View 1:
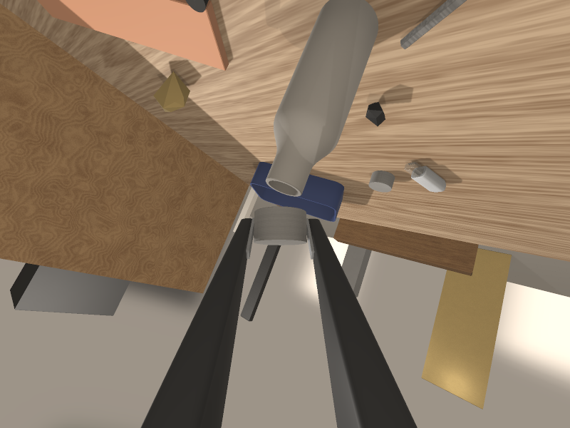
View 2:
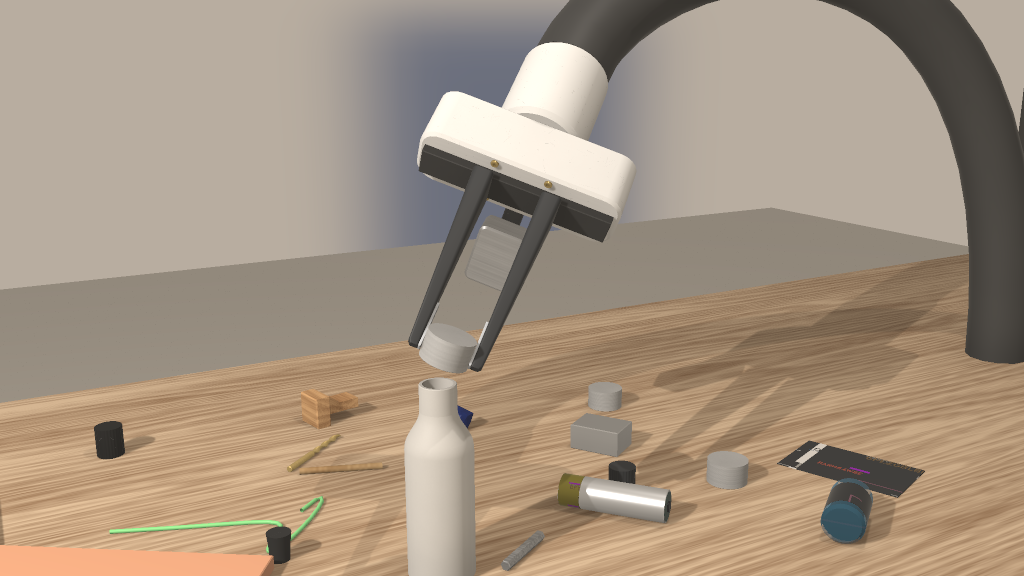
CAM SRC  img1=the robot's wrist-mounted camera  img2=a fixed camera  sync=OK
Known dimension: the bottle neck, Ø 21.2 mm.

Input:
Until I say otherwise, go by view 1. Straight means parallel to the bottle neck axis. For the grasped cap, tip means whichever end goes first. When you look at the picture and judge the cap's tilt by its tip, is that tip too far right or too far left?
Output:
The tip is too far left.
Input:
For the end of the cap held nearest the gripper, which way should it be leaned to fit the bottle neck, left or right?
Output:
left
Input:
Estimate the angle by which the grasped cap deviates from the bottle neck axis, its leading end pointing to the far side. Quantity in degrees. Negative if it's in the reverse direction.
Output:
2
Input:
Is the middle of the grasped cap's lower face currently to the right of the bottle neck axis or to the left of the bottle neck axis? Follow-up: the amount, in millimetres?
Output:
Right, 3.3 mm
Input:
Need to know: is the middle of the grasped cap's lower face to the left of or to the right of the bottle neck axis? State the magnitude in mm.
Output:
Right, 3.3 mm
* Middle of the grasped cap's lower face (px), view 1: (280, 212)
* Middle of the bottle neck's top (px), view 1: (283, 188)
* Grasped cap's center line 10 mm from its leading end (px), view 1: (280, 231)
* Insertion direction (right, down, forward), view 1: [0.36, -0.91, 0.19]
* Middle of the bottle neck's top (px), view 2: (437, 383)
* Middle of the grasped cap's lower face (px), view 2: (443, 361)
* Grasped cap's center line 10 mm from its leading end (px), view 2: (449, 344)
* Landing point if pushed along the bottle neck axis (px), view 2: (443, 384)
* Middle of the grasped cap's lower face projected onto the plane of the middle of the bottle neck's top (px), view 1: (288, 190)
